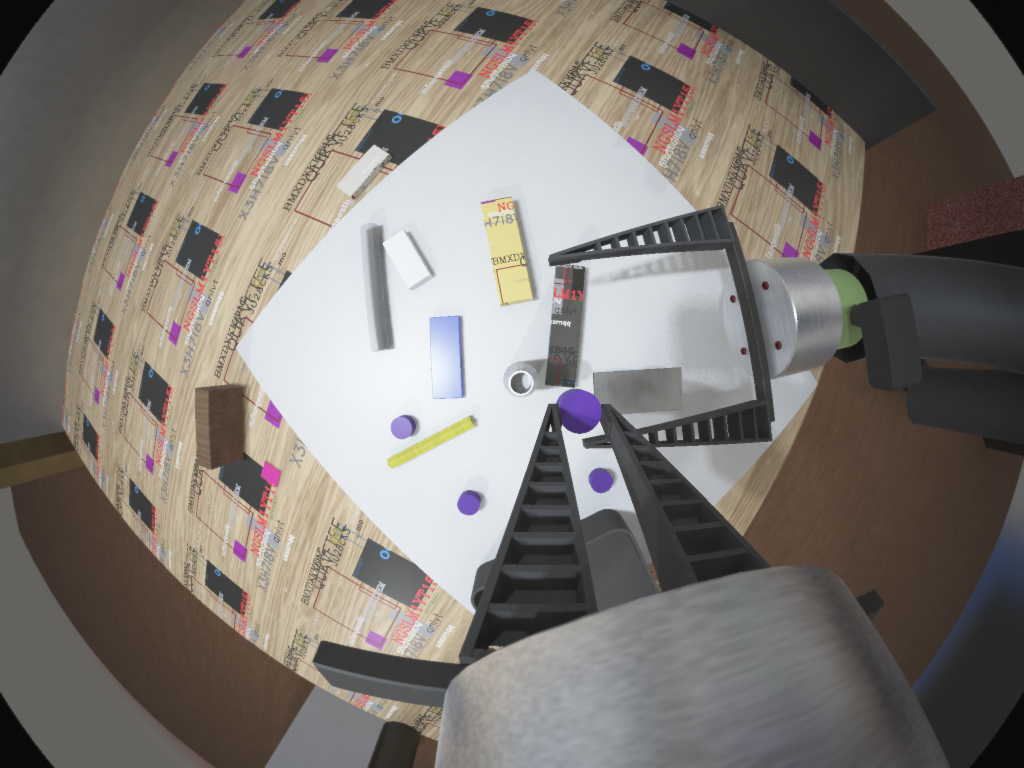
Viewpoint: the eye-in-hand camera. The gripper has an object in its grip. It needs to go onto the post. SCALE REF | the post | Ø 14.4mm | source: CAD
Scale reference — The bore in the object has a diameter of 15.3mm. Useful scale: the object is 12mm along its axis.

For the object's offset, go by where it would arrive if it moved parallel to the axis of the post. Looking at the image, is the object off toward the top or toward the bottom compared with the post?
It's off toward the bottom of the image.
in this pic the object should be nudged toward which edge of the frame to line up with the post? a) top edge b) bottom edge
a
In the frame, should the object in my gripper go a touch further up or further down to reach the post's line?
up
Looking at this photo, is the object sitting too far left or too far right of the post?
It's sitting too far right.
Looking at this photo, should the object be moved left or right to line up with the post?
It should be moved left.
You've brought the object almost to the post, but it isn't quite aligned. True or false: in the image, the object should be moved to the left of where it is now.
True
